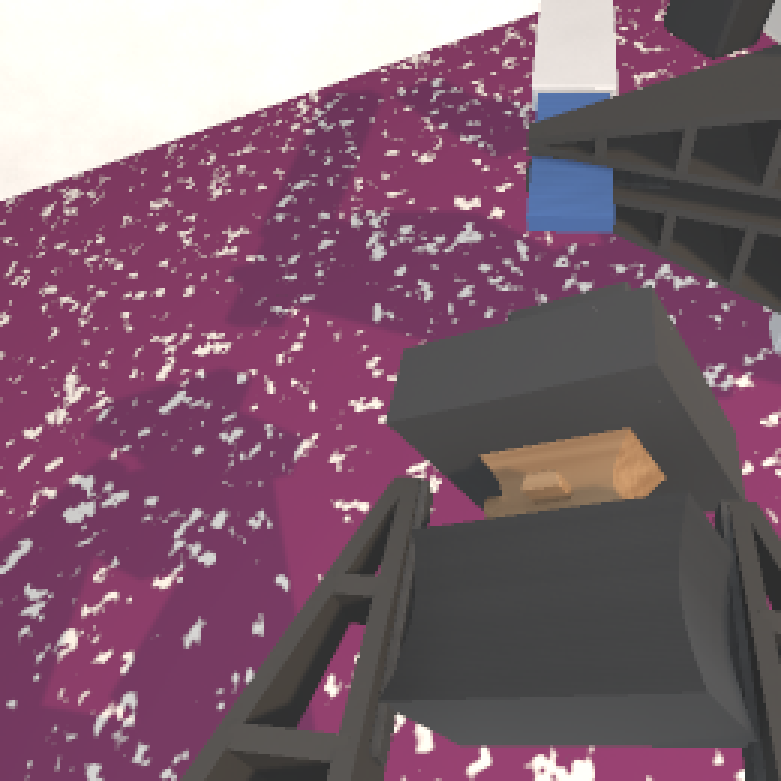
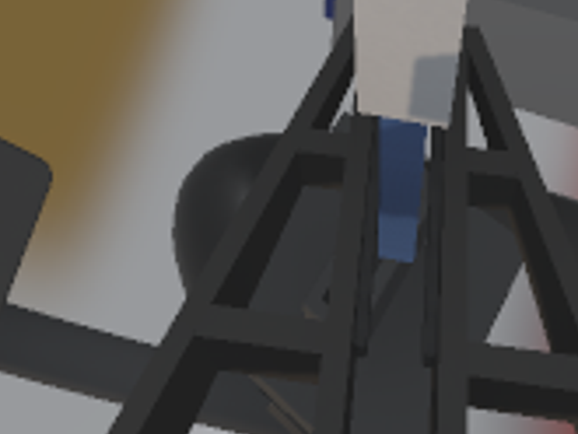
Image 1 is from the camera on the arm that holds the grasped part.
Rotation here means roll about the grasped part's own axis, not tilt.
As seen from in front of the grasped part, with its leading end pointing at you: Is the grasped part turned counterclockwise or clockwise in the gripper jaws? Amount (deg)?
25 deg clockwise
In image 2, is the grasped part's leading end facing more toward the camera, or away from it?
toward
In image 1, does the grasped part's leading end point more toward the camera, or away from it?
away
